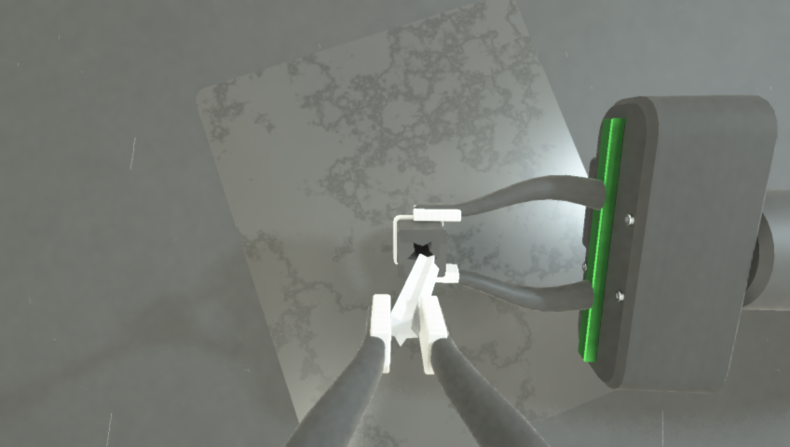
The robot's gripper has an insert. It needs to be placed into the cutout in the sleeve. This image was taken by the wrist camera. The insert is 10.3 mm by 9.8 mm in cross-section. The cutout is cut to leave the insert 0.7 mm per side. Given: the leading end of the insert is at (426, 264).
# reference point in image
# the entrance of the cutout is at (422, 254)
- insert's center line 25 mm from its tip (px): (417, 287)
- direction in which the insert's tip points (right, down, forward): [0.21, -0.23, 0.95]
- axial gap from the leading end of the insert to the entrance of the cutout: 0.7 cm
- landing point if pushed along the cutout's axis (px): (425, 258)
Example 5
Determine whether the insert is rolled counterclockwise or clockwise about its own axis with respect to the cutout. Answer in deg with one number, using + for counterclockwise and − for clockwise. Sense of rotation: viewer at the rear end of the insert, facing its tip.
-1.7
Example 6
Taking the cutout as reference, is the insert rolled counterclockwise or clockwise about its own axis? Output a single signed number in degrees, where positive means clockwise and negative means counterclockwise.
1.7
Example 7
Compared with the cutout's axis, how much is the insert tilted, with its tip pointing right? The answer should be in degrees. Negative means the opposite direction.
13.4
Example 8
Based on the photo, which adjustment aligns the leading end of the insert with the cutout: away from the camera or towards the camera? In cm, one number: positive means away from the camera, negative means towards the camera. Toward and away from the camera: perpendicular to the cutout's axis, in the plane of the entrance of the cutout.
-0.2
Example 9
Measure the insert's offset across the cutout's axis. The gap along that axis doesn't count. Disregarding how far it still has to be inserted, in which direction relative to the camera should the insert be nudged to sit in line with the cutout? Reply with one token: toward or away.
toward
